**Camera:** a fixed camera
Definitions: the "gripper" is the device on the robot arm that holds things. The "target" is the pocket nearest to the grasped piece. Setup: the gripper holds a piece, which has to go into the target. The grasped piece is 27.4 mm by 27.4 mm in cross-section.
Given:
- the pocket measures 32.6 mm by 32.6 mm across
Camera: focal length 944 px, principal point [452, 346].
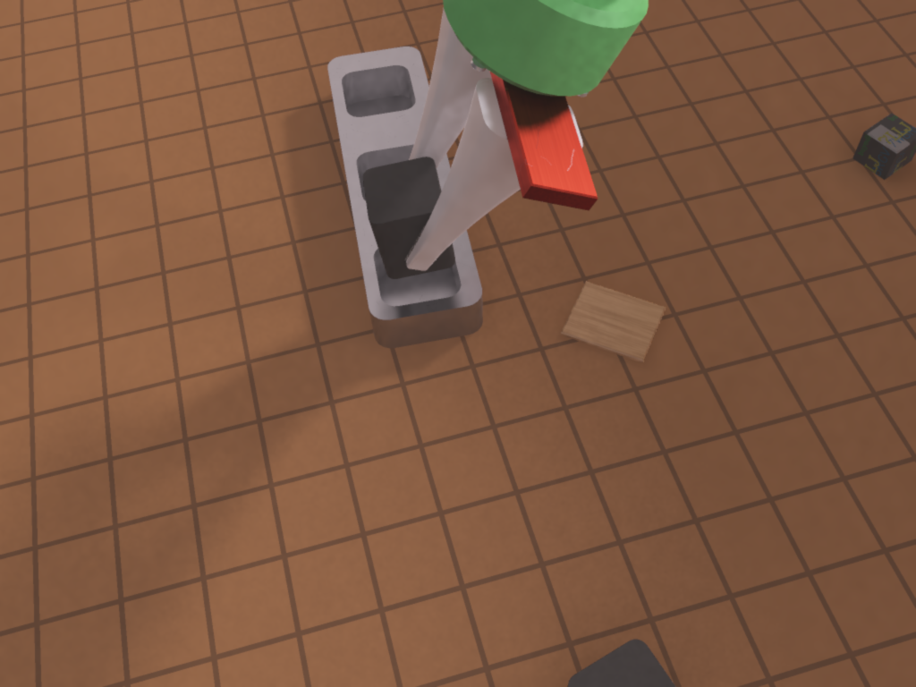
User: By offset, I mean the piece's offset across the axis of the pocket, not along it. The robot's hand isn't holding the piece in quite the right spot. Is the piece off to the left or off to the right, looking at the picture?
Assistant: It's off to the right.

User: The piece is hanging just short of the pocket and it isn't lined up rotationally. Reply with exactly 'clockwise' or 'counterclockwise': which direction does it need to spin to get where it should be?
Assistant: counterclockwise

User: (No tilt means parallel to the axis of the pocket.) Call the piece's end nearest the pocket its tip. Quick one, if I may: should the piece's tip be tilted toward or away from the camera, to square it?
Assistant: Toward

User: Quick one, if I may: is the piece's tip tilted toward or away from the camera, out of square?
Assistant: Away

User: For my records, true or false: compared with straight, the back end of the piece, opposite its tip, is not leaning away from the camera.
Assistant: True

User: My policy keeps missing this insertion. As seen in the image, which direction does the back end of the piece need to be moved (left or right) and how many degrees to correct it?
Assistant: Right, 6 degrees

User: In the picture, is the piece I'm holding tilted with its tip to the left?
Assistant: No

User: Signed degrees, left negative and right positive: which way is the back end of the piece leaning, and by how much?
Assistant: -6°
